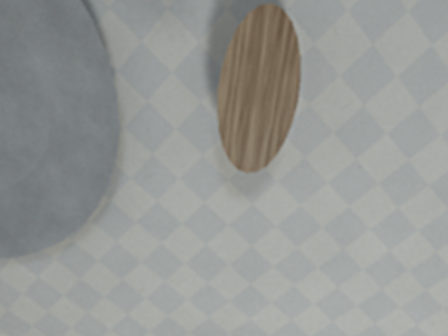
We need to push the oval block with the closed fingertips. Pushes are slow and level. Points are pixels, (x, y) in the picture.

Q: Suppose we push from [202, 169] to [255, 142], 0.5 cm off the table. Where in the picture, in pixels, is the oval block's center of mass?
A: [258, 91]

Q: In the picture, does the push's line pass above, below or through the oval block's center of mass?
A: Below it

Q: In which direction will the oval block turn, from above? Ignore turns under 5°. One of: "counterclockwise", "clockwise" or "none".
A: counterclockwise
